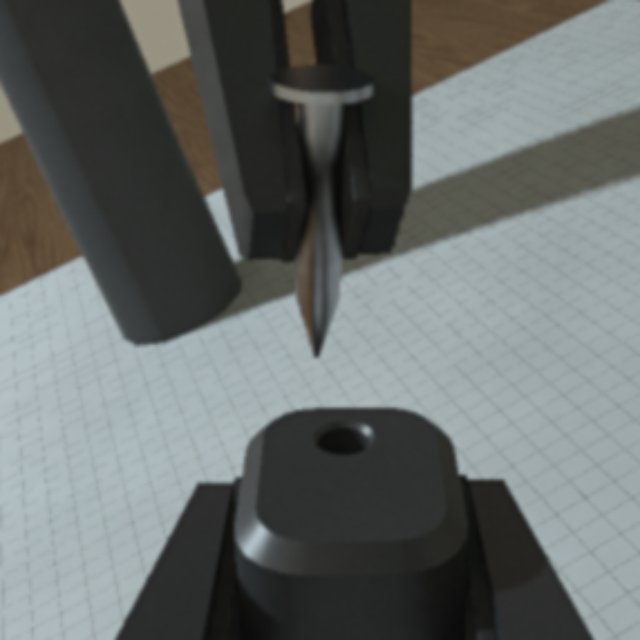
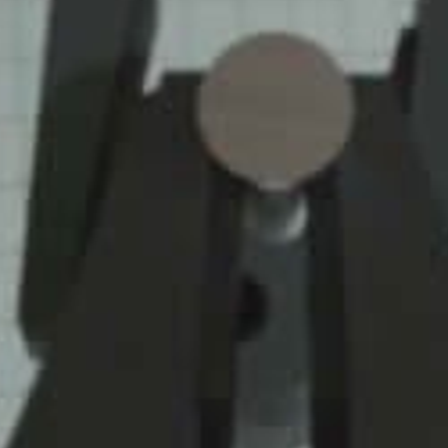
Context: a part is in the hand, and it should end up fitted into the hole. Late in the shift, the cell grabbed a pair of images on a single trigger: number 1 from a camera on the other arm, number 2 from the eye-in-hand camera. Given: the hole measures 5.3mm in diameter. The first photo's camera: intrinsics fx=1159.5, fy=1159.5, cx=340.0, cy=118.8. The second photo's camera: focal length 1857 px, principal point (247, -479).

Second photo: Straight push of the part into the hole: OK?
No. Swing the part's rear end 2° right, pivoting on its leading end. Move the part 2.9 mm left and 2.0 mm down in the image. Then guide it straight in.
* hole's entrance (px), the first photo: (343, 437)
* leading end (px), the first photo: (316, 356)
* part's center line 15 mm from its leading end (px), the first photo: (319, 214)
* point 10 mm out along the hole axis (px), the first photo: (342, 350)
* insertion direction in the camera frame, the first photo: [0.01, 0.95, 0.30]
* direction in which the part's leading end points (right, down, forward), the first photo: [-0.02, 0.95, 0.30]
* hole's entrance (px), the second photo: (230, 304)
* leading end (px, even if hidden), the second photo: (273, 239)
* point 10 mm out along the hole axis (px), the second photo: (233, 269)
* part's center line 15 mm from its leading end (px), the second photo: (274, 174)
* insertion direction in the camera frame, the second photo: [-0.03, 0.59, 0.80]
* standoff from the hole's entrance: 10.7 mm
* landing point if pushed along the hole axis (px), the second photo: (268, 277)
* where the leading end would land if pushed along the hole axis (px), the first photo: (318, 452)
